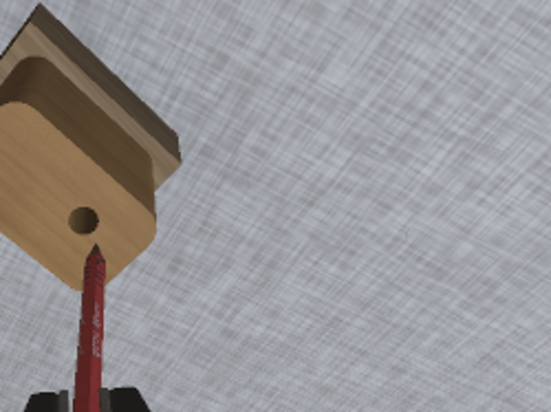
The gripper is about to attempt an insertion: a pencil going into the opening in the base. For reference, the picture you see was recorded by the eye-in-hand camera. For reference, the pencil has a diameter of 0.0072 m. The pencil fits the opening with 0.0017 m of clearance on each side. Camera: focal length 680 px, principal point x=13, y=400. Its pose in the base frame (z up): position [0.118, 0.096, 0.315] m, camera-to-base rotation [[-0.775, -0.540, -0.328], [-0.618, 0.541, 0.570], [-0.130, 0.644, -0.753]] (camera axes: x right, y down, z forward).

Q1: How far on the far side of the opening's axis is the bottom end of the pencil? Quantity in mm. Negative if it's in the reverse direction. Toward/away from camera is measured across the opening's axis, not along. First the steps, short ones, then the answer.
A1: Leading end at x=96, y=243, opening at x=83, y=221
Gap along the axis ≈ 12.3 mm
Pushed straight in, it lands at x=97, y=227
Its miss has a component of 5.3 px farther from the camera
Scale that way ≈ 2.66 px/mm
Offset = 5.3 / 2.66 = 2.0 mm
Final answer: 2.0
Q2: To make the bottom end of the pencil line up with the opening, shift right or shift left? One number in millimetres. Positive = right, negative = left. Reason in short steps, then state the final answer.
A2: Leading end at x=96, y=243, opening at x=83, y=221
Gap along the axis ≈ 12.3 mm
Pushed straight in, it lands at x=97, y=227
Its miss has a component of 14.6 px right
Scale that way ≈ 2.86 px/mm
Offset = 14.6 / 2.86 = 5.1 mm
Final answer: -5.1
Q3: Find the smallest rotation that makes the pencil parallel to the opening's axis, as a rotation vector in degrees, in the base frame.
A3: [0, 1, 0]
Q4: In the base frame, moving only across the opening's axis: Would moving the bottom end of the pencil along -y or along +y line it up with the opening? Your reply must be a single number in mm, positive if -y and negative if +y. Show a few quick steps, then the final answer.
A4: Move right ≈ -5.1 mm, along [-0.79, -0.61, 0.00]
Move farther from the camera ≈ -2.0 mm, along [-0.61, 0.79, 0.00]
y: -5.1 × -0.61 + -2.0 × 0.79 = 1.5 mm
Final answer: -1.5
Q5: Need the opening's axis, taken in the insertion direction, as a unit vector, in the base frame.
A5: [0.00, 0.00, -1.00]
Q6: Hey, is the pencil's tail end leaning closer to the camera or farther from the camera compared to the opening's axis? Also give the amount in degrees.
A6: 0 degrees
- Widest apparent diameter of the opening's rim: 30 px
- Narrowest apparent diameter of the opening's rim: 28 px
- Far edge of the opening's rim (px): x=82, y=234
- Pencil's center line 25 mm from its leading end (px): x=93, y=282
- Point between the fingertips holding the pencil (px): x=83, y=399
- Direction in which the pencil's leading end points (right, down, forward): [0.12, -0.65, 0.75]
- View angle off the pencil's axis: 28 degrees
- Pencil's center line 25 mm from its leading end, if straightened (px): x=93, y=281
